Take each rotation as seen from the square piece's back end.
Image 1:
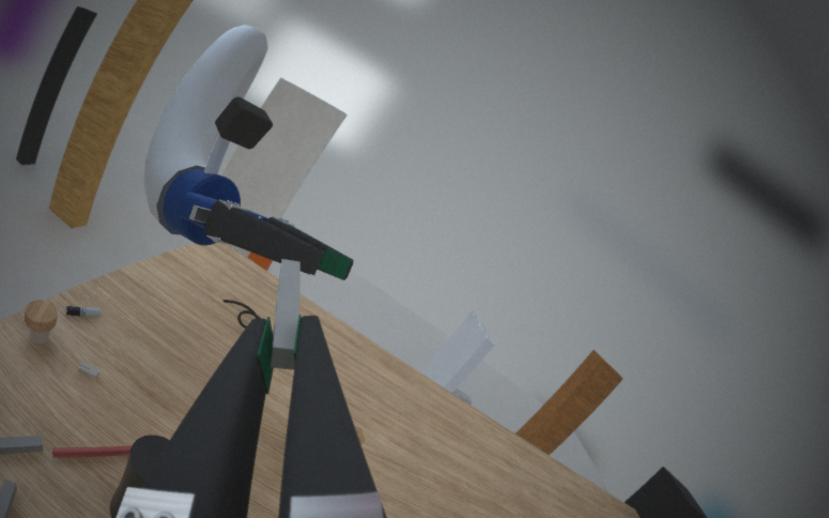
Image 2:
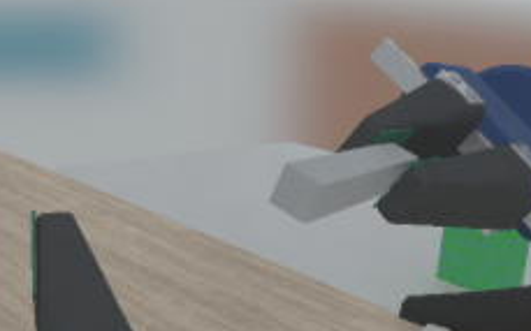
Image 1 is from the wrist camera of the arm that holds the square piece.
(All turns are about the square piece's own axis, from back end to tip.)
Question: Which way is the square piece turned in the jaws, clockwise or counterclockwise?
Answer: clockwise
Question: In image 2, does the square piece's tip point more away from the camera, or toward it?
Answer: toward
